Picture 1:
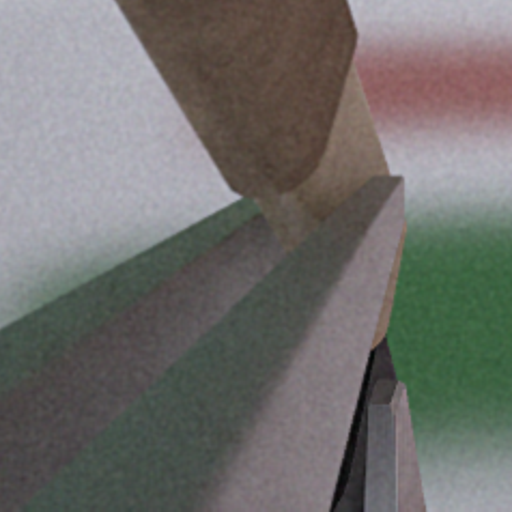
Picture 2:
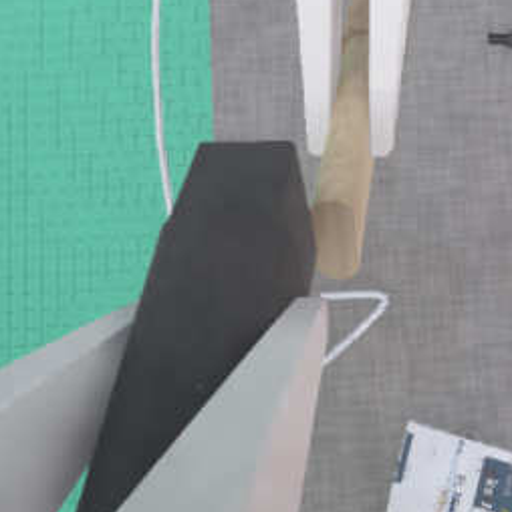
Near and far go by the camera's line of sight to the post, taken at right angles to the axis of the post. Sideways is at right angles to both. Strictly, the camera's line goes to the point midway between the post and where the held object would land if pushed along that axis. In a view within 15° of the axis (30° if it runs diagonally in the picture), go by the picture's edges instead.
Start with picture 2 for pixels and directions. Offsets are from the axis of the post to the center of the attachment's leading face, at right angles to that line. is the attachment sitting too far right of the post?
no

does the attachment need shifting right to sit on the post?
yes

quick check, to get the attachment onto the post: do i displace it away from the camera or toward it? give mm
away from the camera, 10.7 mm

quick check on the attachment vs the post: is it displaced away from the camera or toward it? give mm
toward the camera, 10.7 mm

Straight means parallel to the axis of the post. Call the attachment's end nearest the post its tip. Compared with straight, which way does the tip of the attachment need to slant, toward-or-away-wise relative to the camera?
Away from the camera

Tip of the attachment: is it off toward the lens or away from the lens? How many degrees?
Toward the lens, 2°

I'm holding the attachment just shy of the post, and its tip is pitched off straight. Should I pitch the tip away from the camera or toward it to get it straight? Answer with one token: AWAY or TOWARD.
AWAY
